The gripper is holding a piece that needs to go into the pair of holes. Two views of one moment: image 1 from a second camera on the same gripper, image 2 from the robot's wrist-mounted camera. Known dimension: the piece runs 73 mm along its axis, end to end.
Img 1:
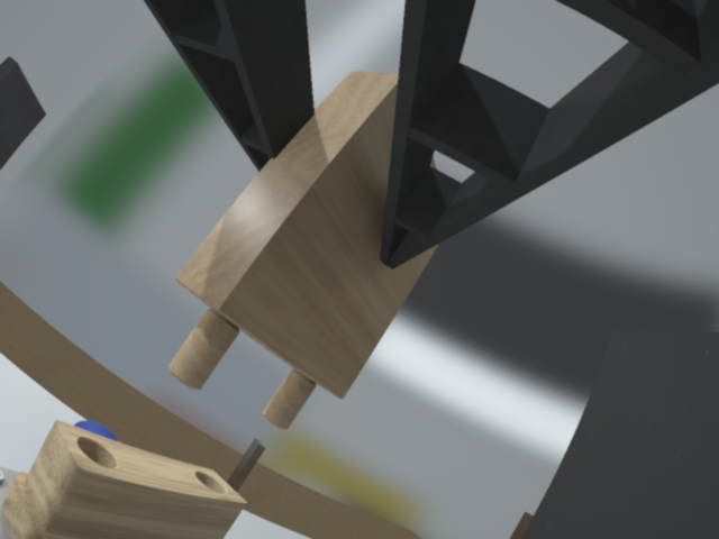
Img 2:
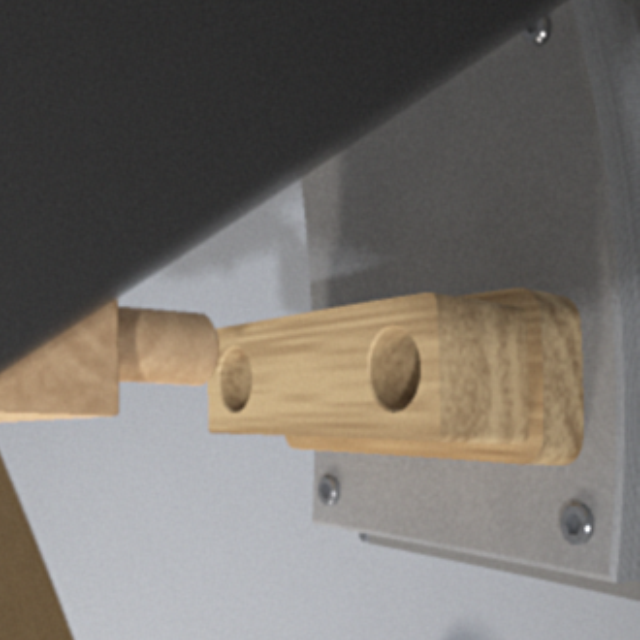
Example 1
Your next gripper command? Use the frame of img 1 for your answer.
Shift the piece 5.4 mm left and 4.4 mm towards the camera. Then push it straight in.
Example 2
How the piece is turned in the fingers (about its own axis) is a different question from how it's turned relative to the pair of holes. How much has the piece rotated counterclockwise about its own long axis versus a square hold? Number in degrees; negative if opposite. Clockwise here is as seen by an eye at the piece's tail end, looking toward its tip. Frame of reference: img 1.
-25
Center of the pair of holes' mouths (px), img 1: (161, 470)
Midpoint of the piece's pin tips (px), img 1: (234, 405)
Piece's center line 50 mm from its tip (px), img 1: (362, 219)
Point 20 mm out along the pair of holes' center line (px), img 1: (211, 391)
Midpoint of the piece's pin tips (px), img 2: (134, 361)
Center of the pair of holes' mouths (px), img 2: (304, 374)
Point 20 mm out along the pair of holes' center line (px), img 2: (160, 367)
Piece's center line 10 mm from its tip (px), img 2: (55, 357)
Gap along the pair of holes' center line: 19.7 mm
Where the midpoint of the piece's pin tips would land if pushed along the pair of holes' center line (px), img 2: (272, 367)
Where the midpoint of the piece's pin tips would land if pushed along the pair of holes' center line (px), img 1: (187, 479)
